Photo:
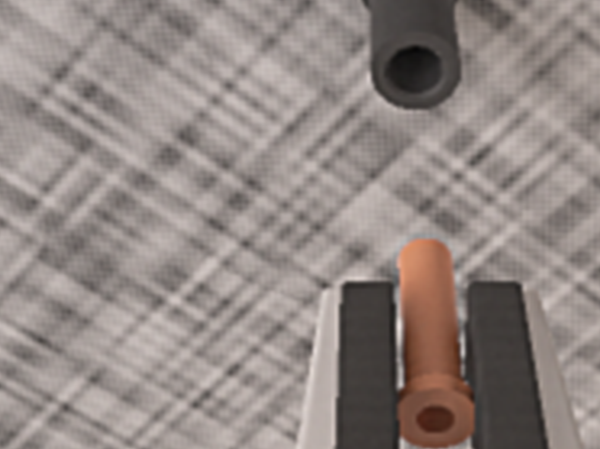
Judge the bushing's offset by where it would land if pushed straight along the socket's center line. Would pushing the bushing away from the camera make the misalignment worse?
Yes
